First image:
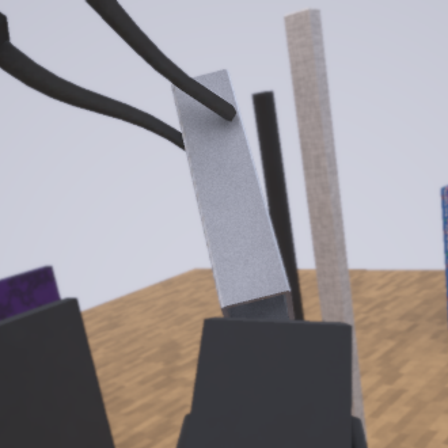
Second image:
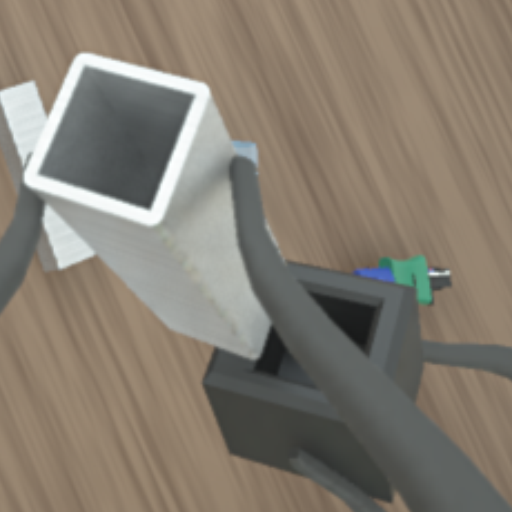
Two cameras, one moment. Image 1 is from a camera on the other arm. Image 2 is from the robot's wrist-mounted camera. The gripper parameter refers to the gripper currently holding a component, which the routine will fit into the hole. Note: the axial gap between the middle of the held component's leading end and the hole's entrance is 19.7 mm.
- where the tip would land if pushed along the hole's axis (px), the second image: [243, 346]
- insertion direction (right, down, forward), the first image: [-0.08, 0.87, -0.49]
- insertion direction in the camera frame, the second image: [0.26, 0.70, 0.67]
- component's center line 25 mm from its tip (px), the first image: [241, 243]
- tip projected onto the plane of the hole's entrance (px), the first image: [253, 375]

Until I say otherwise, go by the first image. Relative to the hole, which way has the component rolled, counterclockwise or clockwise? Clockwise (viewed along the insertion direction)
clockwise
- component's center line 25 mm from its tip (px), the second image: [204, 262]
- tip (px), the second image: [227, 296]
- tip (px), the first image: [259, 314]
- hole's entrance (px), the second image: [314, 334]

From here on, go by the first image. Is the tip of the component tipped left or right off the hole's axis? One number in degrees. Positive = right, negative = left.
17

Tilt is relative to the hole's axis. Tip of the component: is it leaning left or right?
Right.

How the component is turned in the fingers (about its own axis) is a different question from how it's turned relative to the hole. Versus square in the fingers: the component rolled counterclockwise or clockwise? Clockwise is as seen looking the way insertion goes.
clockwise

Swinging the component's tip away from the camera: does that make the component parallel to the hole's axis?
no

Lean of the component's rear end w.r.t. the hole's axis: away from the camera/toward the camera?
toward
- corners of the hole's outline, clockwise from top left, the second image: [280, 281], [376, 302], [352, 392], [252, 366]

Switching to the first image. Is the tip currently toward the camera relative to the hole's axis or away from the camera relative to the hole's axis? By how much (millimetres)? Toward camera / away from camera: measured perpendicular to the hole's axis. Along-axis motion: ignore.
14 mm away
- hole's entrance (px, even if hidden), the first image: [276, 351]
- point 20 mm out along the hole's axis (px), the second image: [303, 282]
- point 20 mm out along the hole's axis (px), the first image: [281, 286]
